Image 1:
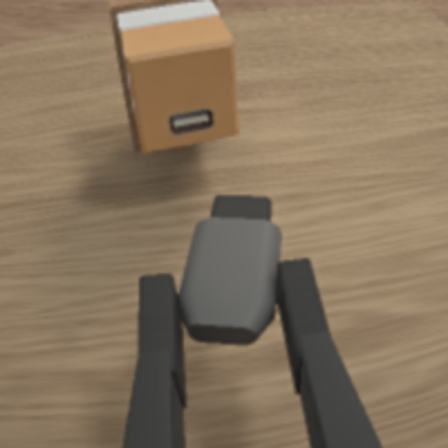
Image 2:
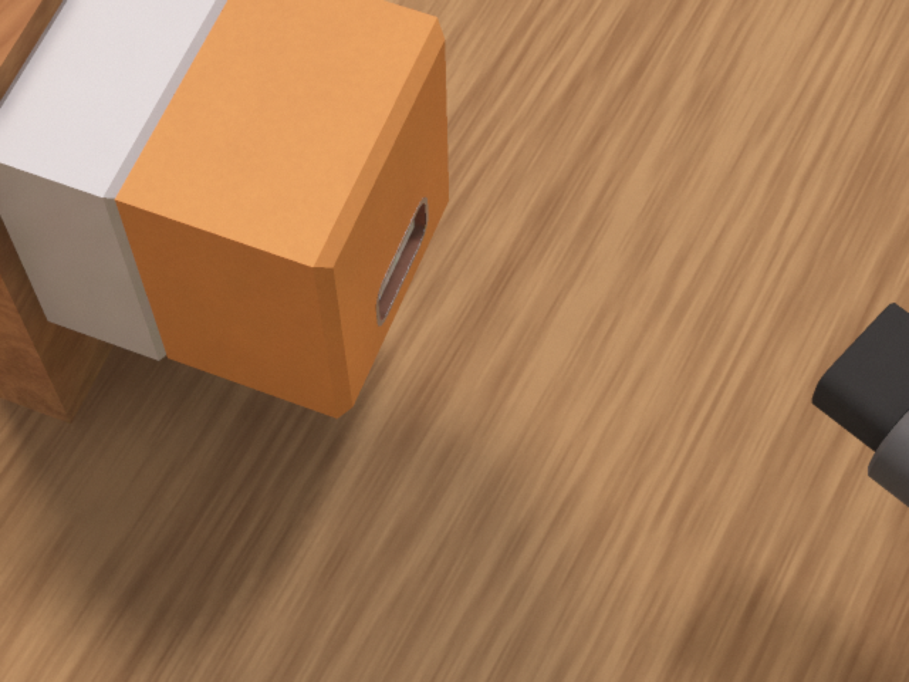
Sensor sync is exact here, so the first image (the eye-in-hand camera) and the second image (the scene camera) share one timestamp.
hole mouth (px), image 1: [191, 121]
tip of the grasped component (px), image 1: [243, 205]
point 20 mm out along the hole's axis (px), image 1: [203, 156]
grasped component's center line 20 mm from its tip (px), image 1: [232, 268]
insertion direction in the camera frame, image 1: [-0.30, -0.56, 0.77]
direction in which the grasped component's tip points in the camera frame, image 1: [0.07, -0.59, 0.80]
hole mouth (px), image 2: [402, 261]
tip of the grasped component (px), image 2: [851, 351]
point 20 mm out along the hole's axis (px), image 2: [563, 316]
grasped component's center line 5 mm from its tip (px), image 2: [888, 379]
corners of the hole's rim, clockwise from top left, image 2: [424, 196], [426, 229], [380, 326], [377, 295]
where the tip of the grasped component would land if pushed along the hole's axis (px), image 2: [412, 205]
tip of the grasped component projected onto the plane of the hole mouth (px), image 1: [200, 101]
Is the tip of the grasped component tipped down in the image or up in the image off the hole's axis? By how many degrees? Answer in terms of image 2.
19 degrees up
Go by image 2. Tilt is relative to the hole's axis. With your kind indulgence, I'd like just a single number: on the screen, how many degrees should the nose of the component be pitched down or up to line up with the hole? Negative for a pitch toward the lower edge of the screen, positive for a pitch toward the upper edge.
-19°
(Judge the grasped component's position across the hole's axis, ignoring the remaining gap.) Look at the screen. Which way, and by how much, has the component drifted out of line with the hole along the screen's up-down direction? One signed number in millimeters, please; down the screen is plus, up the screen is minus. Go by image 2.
-6.4 mm
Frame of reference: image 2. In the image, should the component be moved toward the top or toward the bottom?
Bottom
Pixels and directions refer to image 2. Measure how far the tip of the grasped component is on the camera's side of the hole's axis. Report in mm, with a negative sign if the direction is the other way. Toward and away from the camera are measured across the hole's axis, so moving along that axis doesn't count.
4.3
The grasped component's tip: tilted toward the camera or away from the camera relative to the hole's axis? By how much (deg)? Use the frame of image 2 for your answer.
11 degrees away
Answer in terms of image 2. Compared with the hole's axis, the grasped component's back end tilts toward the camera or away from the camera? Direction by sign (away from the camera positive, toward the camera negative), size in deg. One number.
-11
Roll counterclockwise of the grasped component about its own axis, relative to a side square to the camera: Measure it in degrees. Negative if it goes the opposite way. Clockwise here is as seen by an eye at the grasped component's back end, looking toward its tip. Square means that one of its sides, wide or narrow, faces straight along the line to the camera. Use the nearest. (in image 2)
-28
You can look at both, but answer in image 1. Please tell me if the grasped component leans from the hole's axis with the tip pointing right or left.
right
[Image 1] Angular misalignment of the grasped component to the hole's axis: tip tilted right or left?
right
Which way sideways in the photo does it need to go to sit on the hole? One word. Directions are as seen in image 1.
left
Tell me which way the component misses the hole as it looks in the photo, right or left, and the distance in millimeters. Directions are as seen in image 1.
Right, 5.0 millimeters
